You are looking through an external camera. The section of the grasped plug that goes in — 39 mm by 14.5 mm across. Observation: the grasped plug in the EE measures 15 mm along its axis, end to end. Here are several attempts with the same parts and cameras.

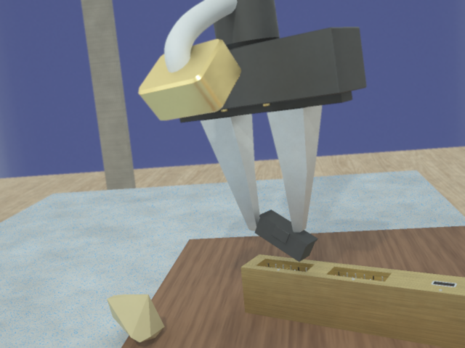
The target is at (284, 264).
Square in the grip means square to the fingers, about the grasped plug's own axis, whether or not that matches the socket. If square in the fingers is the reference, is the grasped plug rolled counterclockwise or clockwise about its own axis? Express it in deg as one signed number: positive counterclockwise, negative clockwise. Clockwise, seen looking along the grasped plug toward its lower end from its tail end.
1
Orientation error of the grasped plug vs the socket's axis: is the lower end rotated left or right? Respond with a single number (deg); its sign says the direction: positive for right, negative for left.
-23
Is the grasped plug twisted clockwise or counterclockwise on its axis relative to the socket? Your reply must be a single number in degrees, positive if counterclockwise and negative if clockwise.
-5
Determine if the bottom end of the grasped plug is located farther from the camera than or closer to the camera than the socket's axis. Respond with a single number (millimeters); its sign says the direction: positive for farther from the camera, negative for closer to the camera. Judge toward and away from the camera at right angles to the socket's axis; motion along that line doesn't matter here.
-2.4

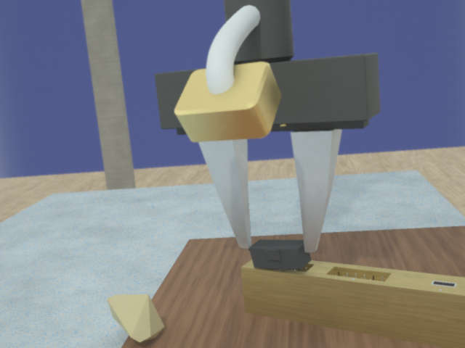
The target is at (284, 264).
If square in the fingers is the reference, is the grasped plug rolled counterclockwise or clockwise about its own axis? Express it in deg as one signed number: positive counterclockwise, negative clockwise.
-10
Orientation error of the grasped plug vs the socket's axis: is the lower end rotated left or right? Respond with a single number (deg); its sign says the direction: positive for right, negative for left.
9
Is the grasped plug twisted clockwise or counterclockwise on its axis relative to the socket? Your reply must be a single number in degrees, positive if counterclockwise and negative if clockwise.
-5
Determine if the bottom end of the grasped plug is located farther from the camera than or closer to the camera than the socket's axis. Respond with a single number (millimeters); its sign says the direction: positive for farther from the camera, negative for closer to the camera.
-6.7

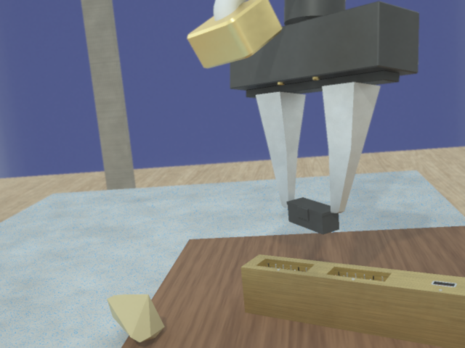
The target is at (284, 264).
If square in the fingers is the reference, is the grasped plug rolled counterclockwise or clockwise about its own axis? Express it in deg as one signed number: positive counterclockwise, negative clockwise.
-8
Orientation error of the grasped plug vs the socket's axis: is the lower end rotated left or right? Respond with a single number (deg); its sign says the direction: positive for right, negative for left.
0
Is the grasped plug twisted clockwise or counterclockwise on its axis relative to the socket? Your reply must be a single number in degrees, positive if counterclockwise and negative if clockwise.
-29
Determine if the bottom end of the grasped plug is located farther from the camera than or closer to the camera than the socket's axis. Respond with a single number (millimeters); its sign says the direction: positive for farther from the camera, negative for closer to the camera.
5.0

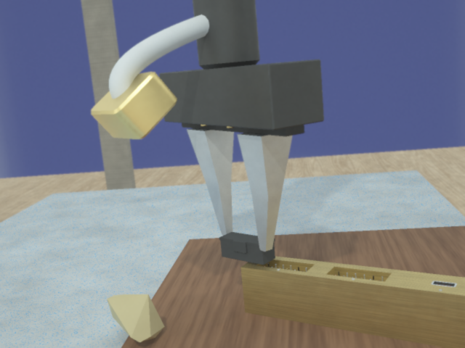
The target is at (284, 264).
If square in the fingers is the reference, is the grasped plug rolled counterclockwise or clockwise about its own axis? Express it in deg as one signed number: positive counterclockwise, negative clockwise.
17
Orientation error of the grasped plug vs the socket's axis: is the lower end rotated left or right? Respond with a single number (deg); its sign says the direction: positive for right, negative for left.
0
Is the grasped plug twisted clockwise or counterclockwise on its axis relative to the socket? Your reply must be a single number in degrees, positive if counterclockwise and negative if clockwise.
-9
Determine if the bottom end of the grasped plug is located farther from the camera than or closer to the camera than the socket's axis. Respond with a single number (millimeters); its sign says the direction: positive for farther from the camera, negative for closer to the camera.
14.3

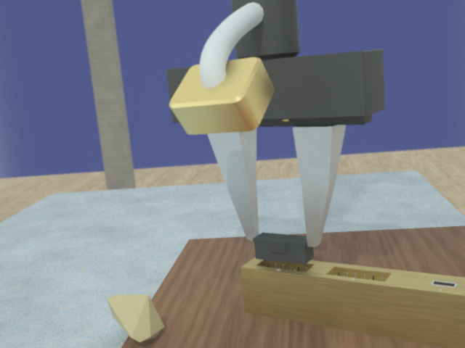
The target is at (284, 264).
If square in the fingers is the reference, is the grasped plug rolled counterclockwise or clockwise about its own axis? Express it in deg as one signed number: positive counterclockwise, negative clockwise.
0
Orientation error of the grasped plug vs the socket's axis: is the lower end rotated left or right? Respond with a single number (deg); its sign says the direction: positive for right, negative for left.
0
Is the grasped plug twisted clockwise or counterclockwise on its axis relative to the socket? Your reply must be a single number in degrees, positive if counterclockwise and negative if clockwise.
0
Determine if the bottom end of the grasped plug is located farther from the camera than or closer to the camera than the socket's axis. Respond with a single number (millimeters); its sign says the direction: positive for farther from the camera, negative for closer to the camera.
0.0

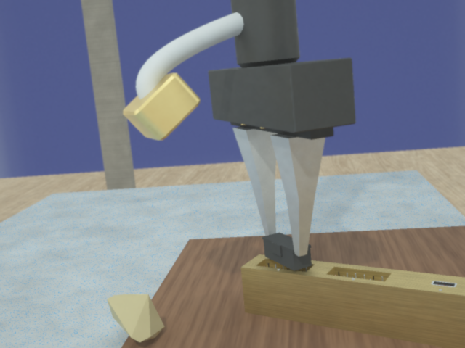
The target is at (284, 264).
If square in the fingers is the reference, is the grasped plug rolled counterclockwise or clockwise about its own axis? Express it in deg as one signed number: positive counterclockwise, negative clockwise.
7
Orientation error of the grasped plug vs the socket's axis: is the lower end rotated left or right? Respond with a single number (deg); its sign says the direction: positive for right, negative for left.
1
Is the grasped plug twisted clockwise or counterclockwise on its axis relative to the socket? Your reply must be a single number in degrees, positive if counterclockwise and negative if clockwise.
-31
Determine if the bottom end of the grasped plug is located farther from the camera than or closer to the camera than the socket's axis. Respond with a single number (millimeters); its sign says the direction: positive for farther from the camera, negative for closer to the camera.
3.7

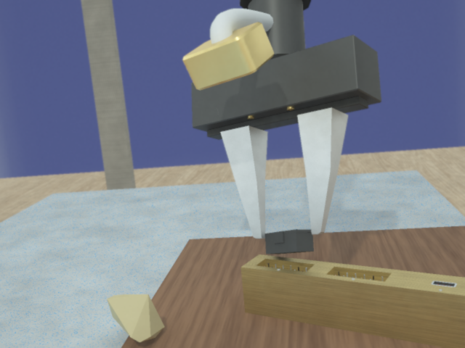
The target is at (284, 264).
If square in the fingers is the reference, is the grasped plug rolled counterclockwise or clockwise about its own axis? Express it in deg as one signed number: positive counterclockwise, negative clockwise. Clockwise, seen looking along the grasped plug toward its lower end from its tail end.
-24
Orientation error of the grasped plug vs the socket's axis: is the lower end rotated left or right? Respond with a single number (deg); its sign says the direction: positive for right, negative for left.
-1
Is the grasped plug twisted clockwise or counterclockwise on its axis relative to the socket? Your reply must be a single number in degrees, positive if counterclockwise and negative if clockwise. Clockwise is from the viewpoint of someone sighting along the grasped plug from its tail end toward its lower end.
-28
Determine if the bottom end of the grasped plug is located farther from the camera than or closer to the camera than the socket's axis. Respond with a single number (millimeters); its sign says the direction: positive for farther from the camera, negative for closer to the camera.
4.8
